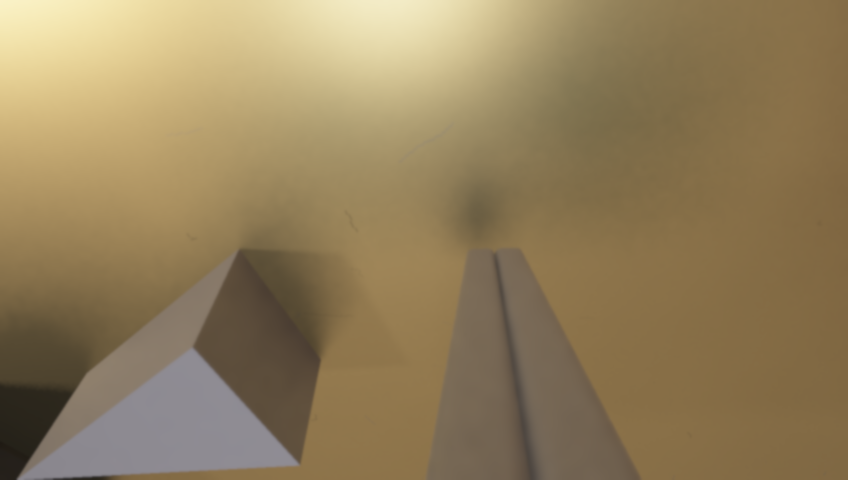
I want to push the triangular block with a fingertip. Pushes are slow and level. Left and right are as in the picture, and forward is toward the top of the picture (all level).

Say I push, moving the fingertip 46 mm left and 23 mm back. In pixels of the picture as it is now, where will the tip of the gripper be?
(235, 380)

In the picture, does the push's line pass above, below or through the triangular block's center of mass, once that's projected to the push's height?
Below it

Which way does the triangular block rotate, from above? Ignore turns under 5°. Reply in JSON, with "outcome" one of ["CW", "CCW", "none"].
{"outcome": "CW"}

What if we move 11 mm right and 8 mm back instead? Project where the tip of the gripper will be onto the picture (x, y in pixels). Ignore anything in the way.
(553, 316)
